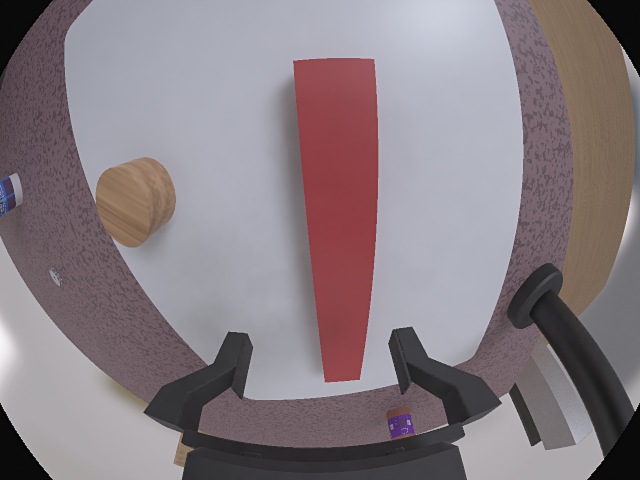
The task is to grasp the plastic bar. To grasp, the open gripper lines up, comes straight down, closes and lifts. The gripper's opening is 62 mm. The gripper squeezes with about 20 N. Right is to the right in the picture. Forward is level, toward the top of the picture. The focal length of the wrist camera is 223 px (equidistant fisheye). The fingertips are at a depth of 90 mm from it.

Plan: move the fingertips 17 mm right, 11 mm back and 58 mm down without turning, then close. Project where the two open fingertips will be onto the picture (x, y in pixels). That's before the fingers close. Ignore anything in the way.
(297, 280) and (388, 276)

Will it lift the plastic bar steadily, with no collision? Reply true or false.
true
